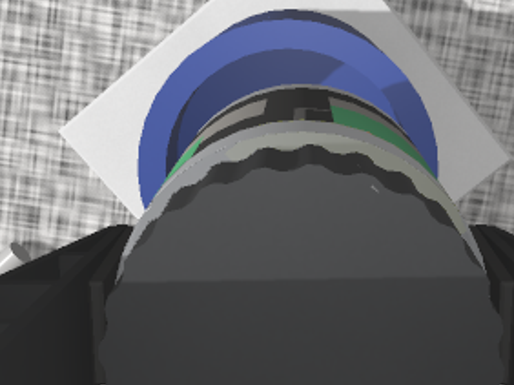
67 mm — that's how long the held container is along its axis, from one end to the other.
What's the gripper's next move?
Shift the held container 2.8 mm to the left and 4.4 mm toward the top of the picture. Then push it straight in.

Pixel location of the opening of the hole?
(287, 171)

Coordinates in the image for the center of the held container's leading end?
(301, 212)

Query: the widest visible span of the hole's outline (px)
244 px

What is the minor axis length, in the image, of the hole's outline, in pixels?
237 px

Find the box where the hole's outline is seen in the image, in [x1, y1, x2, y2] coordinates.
[165, 48, 410, 287]

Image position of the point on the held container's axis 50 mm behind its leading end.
(301, 309)

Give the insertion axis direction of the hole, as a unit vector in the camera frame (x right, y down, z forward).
[0.00, -0.21, 0.98]

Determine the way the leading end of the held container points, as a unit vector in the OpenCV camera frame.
[0.00, -0.21, 0.98]

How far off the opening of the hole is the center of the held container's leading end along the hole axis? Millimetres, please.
Hard to tell from nearly end-on: roughly 13 to 32 mm. A side view would settle it.

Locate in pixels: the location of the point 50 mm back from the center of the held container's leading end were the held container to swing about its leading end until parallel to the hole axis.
(301, 309)

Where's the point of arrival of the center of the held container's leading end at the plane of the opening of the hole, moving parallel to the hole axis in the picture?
(301, 192)
